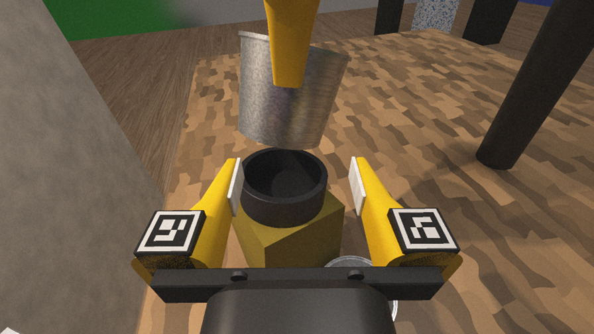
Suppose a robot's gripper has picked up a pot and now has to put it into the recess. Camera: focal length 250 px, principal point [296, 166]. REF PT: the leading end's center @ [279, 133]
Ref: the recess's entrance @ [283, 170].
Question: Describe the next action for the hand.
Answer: Tilt the pot's back end 9° left and 13° to the near side, pivoting on its leading end. Move the pot 3.1 mm right. Then slide it straight in.
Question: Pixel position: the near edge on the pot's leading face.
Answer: [280, 148]
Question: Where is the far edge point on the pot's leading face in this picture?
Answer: [278, 123]
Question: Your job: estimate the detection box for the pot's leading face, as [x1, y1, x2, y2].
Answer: [237, 121, 319, 149]
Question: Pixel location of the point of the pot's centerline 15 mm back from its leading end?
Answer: [283, 111]
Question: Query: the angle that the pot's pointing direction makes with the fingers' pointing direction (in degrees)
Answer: 16
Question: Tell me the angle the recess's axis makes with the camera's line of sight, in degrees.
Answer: 52
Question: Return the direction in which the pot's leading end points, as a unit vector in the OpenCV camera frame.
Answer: [-0.21, 0.89, 0.40]
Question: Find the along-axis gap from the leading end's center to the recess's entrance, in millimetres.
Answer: 30.7
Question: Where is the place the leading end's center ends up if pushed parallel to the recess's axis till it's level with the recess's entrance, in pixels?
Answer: [279, 170]
